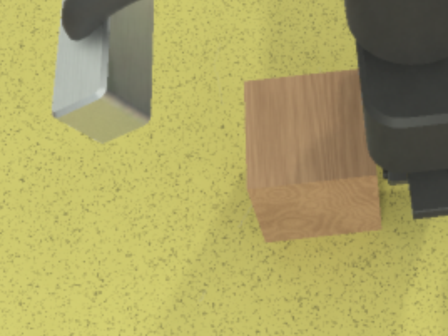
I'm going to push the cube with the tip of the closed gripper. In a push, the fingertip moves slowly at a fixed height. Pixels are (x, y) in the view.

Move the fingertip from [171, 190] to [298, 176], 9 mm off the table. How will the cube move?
It slides along with almost no turn.
